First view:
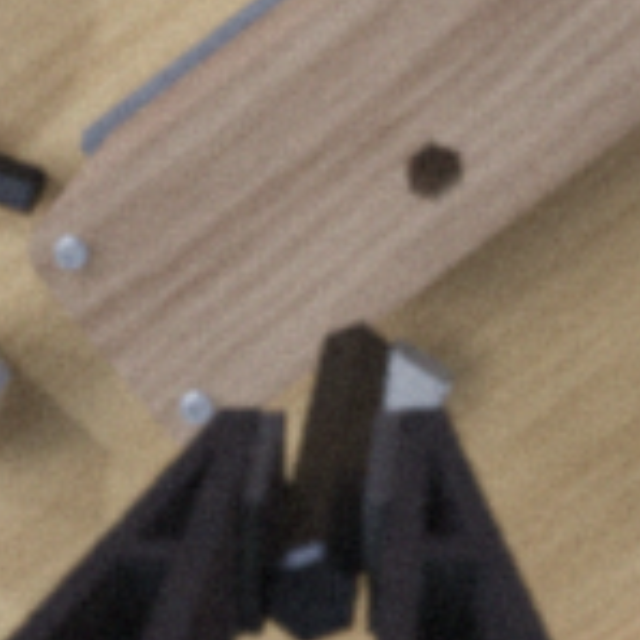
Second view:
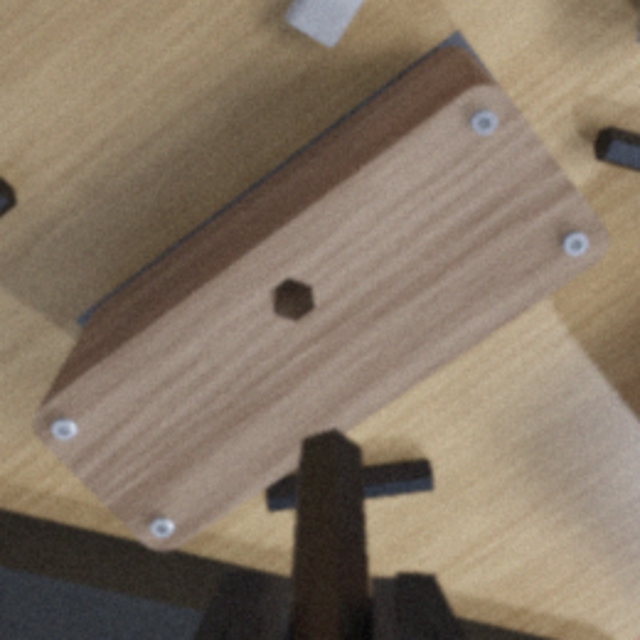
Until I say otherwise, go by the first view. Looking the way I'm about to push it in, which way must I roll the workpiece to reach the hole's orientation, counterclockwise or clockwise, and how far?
Counterclockwise, 17°.
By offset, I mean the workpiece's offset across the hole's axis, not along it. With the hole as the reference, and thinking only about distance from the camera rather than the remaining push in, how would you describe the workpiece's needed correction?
Closer to the camera
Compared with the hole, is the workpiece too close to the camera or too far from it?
Too far
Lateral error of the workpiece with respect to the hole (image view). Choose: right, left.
Left
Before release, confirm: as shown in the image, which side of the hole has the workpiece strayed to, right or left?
Left
